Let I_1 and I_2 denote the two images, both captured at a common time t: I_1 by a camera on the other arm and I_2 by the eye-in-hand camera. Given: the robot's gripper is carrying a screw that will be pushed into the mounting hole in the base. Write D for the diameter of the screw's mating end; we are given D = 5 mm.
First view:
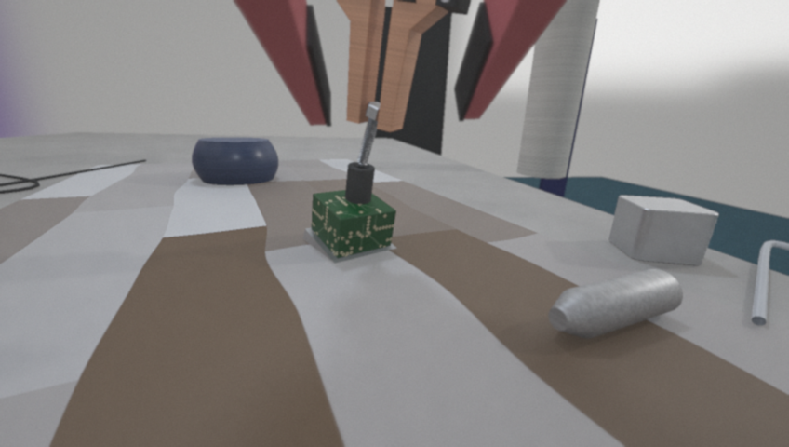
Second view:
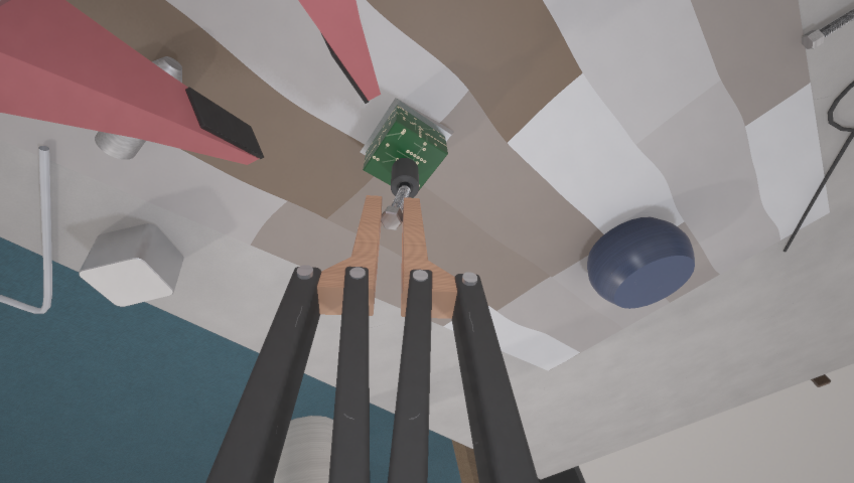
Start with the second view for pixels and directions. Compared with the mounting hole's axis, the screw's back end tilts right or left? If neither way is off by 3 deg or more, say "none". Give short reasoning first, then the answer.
Tip at (404, 190)
20 mm back along its center line: (394, 212)
If it were straight, that would be at (404, 216)
The difference has a component of 10.0 px left
At about 2.51 px/mm, that's 10.0 / 2.51 = 4.0 mm
Its back end leans asin(4.0 / 20) = 12° that way, so its tip points right
Answer: Left
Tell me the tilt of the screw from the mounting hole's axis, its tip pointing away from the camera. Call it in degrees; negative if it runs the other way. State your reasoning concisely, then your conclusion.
Tip at (404, 190)
20 mm back along its center line: (394, 212)
If it were straight, that would be at (404, 216)
The difference has a component of 3.4 px toward the camera
At about 2.05 px/mm, that's 3.4 / 2.05 = 1.7 mm
Its back end leans asin(1.7 / 20) = 5° that way, so its tip points away from the camera
Answer: 5
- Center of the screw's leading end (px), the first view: (361, 162)
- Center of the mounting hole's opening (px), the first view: (361, 166)
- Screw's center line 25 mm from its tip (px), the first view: (376, 110)
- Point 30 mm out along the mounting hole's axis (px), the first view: (369, 97)
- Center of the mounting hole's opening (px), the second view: (404, 188)
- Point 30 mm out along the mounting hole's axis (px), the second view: (404, 229)
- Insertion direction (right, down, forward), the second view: [-0.05, -0.62, 0.78]
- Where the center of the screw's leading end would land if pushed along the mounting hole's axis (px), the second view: (404, 188)
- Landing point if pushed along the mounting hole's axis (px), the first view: (361, 166)
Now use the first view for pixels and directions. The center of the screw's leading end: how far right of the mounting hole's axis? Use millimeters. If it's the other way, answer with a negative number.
0.0
